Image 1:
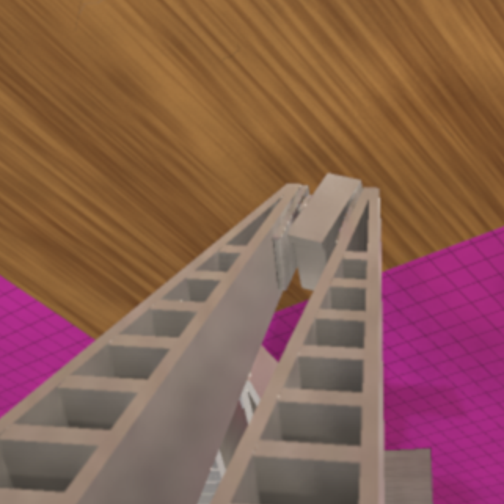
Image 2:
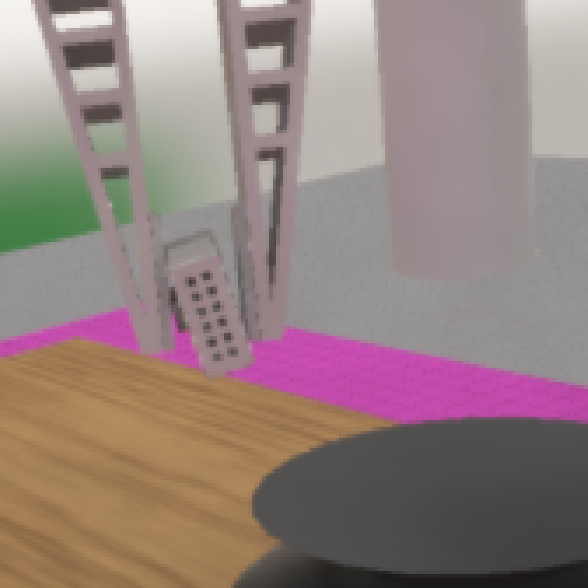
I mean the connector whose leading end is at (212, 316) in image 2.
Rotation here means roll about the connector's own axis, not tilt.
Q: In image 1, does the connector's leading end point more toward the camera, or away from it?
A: away

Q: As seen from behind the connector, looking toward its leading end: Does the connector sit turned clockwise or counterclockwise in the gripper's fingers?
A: clockwise

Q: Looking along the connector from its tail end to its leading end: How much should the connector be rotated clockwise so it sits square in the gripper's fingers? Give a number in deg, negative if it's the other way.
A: -13

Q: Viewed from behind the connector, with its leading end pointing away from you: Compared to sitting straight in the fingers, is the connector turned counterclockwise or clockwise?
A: clockwise

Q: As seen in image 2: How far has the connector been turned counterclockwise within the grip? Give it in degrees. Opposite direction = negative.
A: 13
